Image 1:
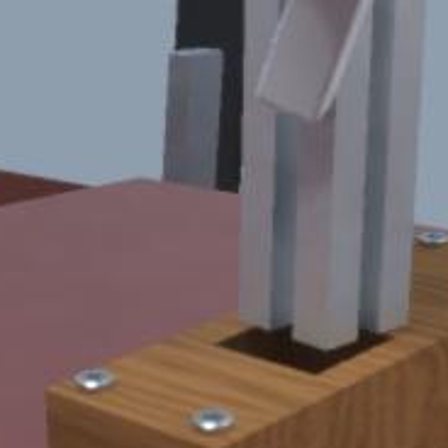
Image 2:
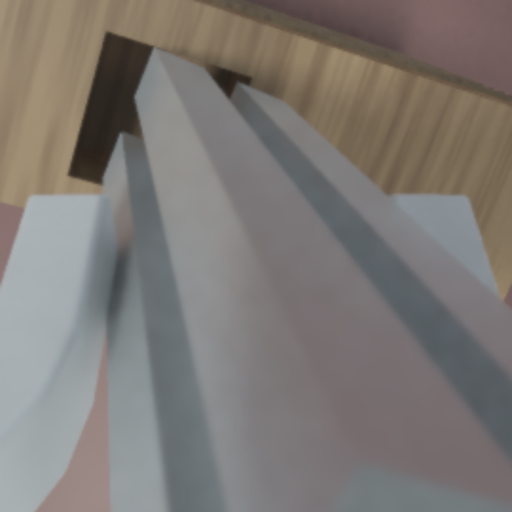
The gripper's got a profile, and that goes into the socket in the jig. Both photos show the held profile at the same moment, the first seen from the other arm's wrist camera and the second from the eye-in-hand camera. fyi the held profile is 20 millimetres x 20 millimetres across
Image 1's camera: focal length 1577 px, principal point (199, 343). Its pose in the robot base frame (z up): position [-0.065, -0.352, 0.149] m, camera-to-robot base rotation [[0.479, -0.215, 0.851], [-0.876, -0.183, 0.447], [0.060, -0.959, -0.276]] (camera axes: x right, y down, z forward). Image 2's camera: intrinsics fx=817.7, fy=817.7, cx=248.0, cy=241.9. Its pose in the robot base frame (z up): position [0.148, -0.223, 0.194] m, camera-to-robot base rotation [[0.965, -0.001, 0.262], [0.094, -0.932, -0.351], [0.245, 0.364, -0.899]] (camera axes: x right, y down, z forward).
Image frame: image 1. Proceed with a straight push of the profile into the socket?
No. Turn the profile 5 deg anticlockwise, as seen from its rear end. Shift the profile 3 mm to the left and 4 mm nearer to the camera. Then push it straight in.

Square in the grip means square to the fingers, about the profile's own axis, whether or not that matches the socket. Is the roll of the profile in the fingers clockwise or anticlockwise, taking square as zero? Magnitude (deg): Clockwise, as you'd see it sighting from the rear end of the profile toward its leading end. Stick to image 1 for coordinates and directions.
24 deg clockwise

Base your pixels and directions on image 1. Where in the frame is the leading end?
(322, 321)

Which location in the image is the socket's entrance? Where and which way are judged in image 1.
(304, 341)

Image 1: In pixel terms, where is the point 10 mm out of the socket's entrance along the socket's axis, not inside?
(304, 284)

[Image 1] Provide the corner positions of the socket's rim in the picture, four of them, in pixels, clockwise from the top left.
(212, 344), (294, 310), (395, 337), (315, 375)

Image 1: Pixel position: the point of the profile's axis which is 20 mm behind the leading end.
(327, 206)

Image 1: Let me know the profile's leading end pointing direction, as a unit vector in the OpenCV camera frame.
[-0.01, 0.94, 0.34]

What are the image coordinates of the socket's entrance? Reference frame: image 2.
(159, 126)

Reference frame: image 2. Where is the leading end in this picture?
(193, 139)

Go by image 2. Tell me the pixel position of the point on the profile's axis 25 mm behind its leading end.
(217, 190)

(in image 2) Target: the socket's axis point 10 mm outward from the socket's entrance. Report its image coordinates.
(161, 142)

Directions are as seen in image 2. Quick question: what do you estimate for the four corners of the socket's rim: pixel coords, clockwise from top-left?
(105, 30), (252, 77), (208, 214), (66, 175)

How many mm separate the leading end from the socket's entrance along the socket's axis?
2 mm

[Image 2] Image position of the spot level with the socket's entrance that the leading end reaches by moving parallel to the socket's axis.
(192, 136)

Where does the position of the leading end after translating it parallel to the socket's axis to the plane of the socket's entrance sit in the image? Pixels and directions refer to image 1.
(322, 332)
